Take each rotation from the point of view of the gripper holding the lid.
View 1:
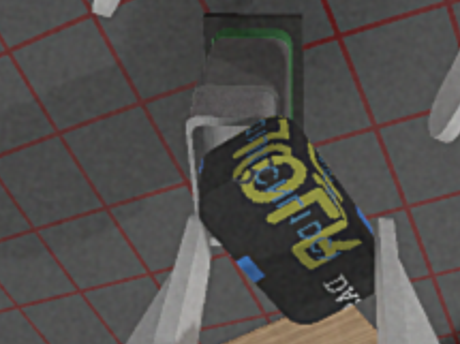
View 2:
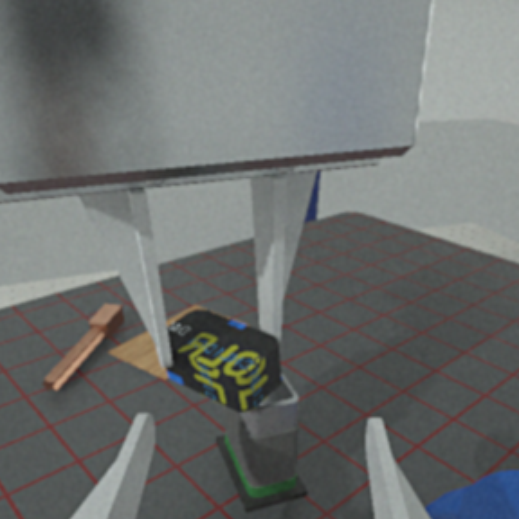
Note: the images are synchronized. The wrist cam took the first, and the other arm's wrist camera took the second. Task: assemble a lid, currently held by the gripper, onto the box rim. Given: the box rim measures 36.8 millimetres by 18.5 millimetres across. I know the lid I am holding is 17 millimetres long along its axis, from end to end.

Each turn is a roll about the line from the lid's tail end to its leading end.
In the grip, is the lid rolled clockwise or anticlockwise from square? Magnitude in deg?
31 deg anticlockwise
